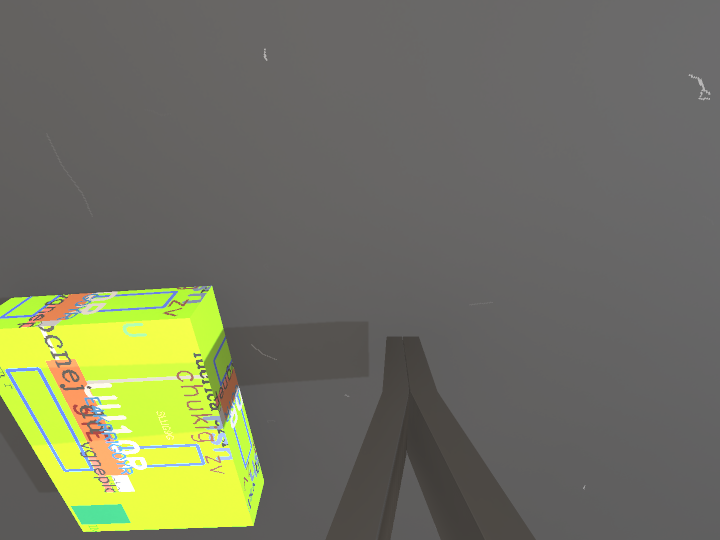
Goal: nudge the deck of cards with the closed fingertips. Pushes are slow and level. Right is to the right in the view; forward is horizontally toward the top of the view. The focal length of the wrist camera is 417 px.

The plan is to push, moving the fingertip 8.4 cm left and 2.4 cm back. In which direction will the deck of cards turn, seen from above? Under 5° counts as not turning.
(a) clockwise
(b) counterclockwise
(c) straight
c

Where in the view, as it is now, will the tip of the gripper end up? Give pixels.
(143, 421)

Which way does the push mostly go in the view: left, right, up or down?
left

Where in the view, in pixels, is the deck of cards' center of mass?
(141, 420)

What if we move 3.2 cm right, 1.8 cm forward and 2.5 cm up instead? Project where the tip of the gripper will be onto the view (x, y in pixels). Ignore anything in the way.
(550, 377)

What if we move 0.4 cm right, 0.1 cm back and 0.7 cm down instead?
(413, 354)

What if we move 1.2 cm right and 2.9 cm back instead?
(433, 435)
